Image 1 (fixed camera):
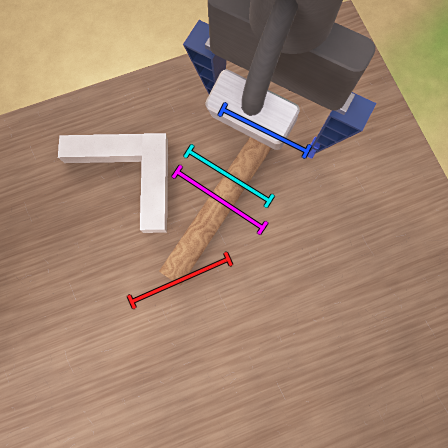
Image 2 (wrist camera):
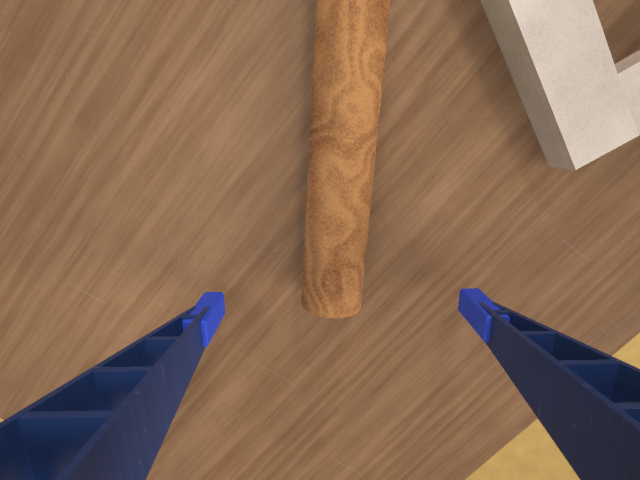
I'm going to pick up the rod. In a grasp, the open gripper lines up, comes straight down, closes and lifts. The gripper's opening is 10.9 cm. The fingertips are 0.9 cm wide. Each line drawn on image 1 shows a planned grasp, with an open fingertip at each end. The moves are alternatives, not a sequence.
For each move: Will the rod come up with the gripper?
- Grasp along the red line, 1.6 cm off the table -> No
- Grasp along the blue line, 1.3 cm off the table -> Yes
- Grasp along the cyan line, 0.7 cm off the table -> Yes
